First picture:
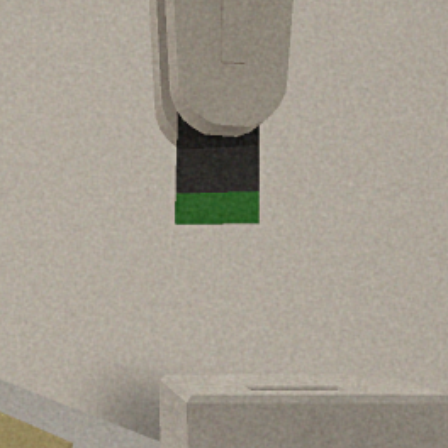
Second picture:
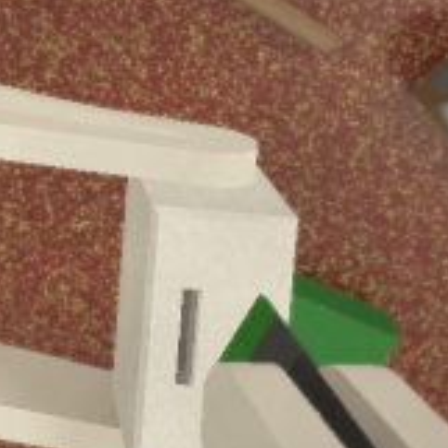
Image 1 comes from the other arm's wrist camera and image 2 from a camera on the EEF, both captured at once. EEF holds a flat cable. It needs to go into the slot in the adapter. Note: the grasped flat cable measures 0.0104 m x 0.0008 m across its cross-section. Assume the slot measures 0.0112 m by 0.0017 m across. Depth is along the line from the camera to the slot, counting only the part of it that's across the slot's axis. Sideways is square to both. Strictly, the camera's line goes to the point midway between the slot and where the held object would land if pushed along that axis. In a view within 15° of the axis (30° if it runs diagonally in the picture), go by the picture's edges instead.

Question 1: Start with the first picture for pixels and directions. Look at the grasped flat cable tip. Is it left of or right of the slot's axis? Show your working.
Tip at (216, 223), slot at (295, 388)
Gap along the axis ≈ 20.6 mm
Pushed straight in, it lands at (219, 388)
Its miss has a component of 76.0 px left
Scale that way ≈ 8.49 px/mm
Offset = 76.0 / 8.49 = 9.0 mm
Answer: Left

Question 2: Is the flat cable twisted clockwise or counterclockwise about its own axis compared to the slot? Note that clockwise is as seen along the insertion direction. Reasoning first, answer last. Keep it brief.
Across its tip, its midline runs from (175, 224) to (259, 223)
Matched to the slot, that would run from (175, 221) to (257, 226)
So it's rolled about 25° clockwise
Answer: Clockwise

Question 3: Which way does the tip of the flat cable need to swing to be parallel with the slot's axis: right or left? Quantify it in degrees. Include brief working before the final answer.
Tip at (216, 223)
10 mm back along its center line: (217, 148)
If it were straight, that would be at (214, 146)
The difference has a component of 1.9 px right
At about 8.06 px/mm, that's 1.9 / 8.06 = 0.2 mm
Its rear end leans asin(0.2 / 10) = 1° that way, so its tip points left
Answer: Right, 1°

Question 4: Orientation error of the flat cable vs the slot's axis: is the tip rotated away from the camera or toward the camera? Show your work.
If it were straight, the flat cable would be seen about 93° from end-on
It's seen about 101° from end-on
Its rear end leans 101 - 93 = 8° away from the camera, so its tip points toward the camera
Answer: Toward

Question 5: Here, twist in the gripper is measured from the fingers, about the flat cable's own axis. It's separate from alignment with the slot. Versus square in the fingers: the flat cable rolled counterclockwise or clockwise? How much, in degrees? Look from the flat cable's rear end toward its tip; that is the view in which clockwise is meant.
Clockwise, 26°
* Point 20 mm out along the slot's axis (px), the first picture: (290, 228)
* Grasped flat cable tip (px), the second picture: (234, 341)
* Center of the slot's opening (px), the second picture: (187, 338)
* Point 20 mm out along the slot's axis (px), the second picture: (222, 433)
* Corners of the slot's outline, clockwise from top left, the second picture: (183, 289), (198, 291), (190, 387), (175, 385)
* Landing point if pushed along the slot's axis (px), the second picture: (195, 258)
